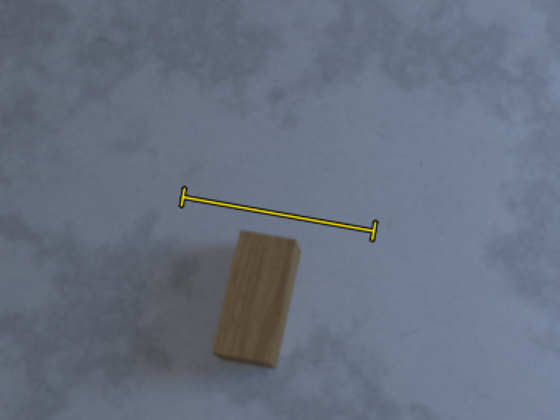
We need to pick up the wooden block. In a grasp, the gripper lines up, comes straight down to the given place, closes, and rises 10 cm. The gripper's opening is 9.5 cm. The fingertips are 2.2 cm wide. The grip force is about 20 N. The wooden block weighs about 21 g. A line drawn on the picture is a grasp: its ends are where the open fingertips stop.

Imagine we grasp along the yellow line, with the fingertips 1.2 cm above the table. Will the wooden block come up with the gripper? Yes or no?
No
